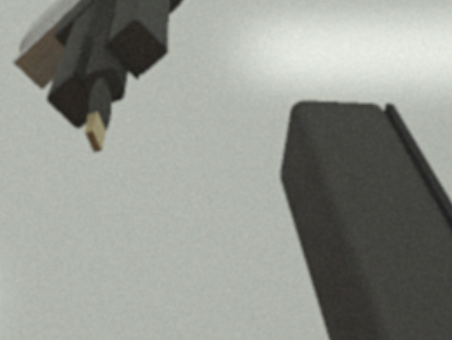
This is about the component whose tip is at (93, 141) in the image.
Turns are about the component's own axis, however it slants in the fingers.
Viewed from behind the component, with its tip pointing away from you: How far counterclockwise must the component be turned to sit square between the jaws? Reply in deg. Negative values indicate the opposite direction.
-23
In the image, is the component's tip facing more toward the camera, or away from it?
Toward
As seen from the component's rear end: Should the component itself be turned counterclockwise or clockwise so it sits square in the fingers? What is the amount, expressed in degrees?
23° clockwise
